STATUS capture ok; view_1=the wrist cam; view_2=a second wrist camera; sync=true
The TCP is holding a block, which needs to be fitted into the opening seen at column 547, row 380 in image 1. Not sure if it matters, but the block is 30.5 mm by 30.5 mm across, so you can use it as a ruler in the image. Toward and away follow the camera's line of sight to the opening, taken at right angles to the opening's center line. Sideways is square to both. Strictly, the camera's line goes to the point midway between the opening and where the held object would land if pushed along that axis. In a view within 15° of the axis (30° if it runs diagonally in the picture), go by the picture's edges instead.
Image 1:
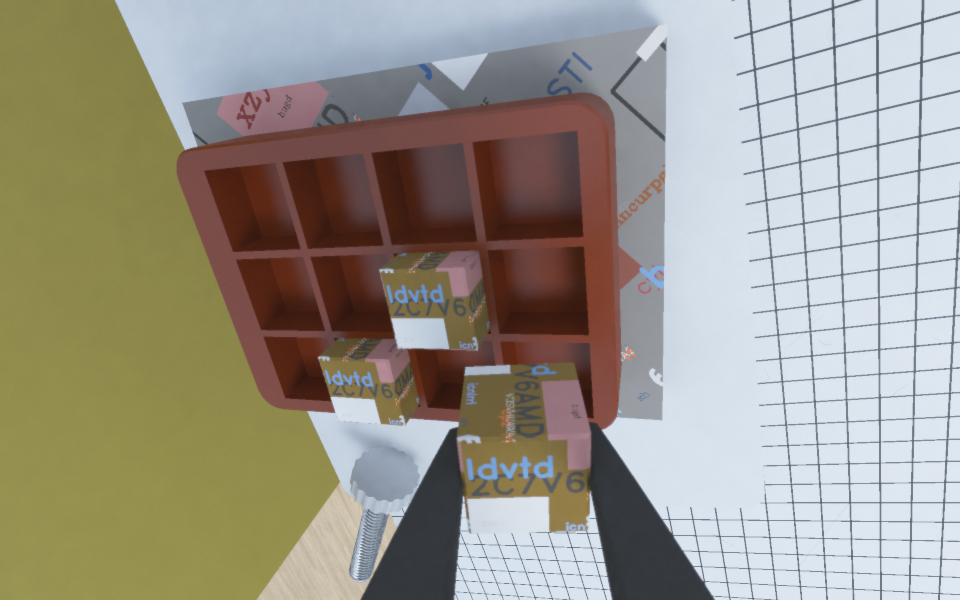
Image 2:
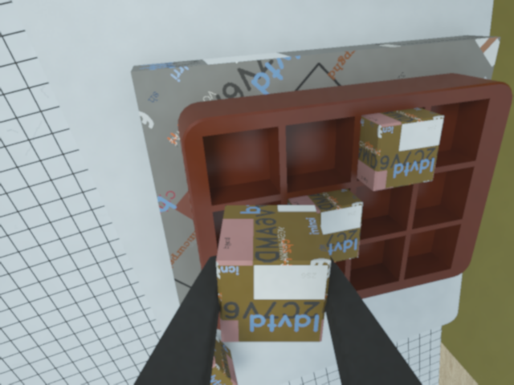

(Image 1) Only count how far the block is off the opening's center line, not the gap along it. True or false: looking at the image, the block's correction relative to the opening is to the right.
True

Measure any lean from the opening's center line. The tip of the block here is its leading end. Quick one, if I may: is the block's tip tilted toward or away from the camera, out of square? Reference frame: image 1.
Away

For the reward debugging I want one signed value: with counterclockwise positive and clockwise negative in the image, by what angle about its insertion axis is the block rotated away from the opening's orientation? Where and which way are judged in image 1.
-3.5°

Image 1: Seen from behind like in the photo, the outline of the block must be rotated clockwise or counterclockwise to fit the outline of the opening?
counterclockwise

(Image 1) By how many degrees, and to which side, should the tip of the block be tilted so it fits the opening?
13.3° to the right

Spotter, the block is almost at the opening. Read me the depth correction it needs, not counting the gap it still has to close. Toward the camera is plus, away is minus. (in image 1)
-13.8 mm

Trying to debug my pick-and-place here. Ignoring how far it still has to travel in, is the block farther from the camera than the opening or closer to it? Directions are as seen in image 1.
Closer

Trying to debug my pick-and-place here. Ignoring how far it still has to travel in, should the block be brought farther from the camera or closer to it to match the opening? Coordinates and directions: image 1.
Farther
